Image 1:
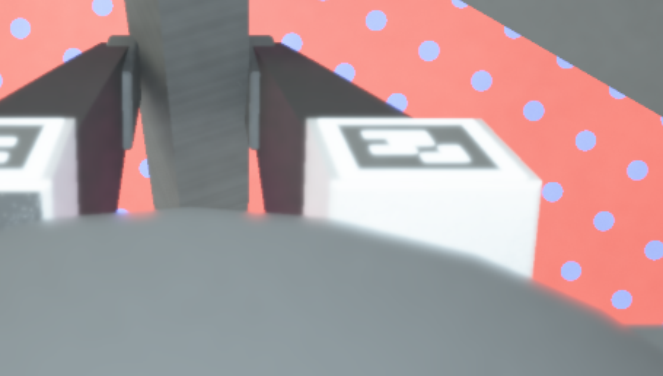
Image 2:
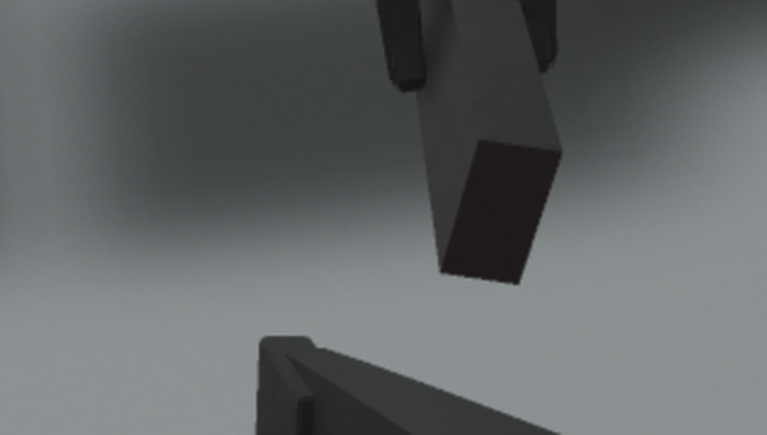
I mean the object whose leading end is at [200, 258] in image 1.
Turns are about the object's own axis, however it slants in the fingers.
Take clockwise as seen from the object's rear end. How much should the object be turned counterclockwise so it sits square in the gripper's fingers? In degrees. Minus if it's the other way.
-19

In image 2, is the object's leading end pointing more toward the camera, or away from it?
toward

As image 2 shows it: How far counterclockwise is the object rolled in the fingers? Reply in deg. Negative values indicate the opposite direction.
-19

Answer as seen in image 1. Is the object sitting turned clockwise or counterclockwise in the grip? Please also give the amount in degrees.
19 deg counterclockwise
